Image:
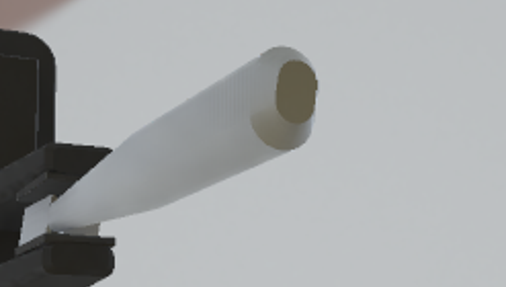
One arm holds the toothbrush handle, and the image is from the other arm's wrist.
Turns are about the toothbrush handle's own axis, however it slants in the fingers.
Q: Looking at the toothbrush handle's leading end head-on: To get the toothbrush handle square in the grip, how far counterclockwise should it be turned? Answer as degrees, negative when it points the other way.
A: +8.6
